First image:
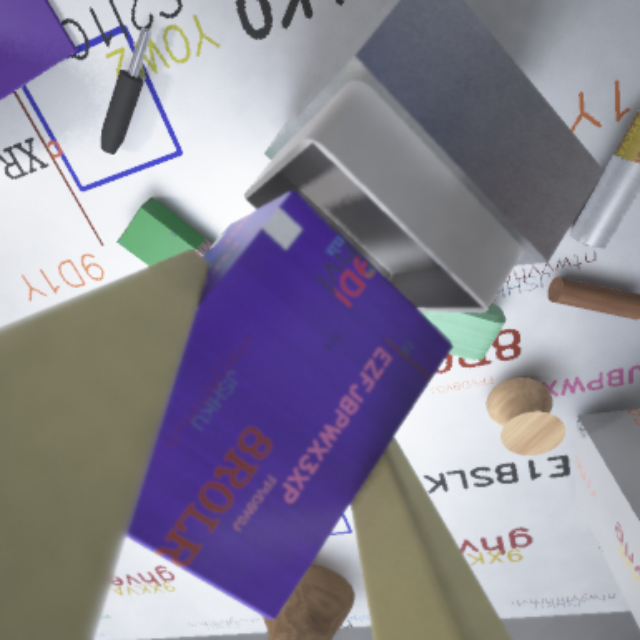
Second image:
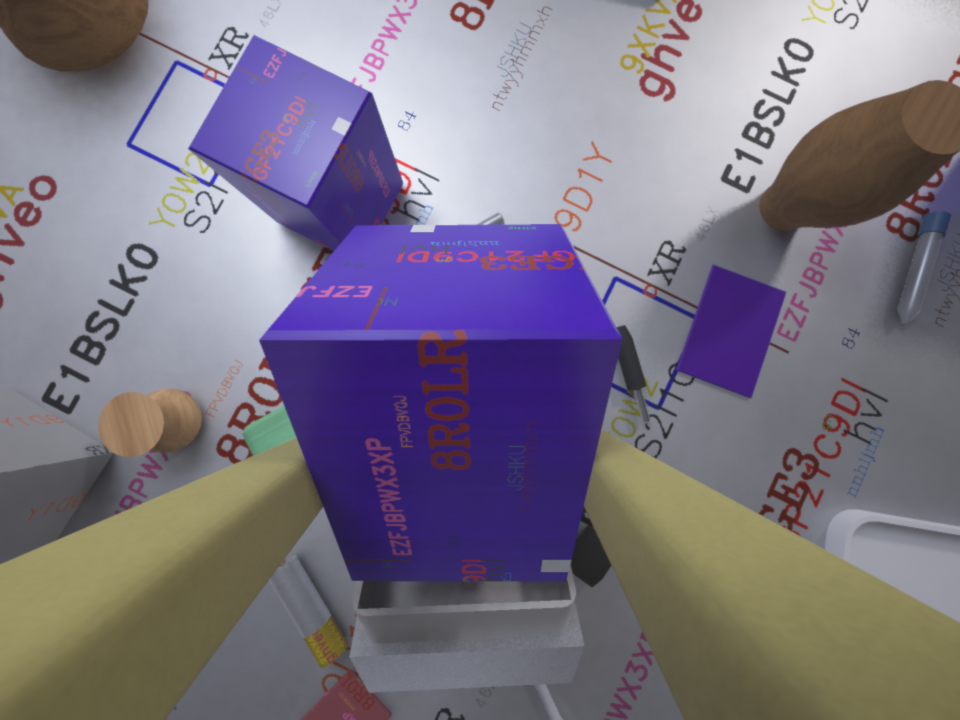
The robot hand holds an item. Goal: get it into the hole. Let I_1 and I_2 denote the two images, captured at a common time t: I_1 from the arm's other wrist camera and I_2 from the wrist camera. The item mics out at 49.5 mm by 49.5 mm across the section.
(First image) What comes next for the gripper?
Twist the item 2° counterclockwise, as seen from its tail end. Move the item 1.1 mm farther from the camera. Then guide it straight in.
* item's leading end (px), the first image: [328, 274]
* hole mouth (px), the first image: [347, 245]
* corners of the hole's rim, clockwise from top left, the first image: [245, 199], [312, 142], [484, 308], [368, 307]
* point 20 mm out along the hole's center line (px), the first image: [303, 306]
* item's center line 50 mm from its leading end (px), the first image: [206, 438]
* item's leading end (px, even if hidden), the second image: [463, 493]
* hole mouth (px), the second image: [464, 509]
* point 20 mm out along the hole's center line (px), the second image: [461, 465]
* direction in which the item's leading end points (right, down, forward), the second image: [0.01, 0.82, 0.58]
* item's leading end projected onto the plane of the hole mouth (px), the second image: [464, 513]
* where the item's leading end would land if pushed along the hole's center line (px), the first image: [349, 245]
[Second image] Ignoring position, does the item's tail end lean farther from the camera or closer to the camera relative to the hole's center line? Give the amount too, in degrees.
0°
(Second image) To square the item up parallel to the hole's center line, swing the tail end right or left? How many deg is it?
left, 1°
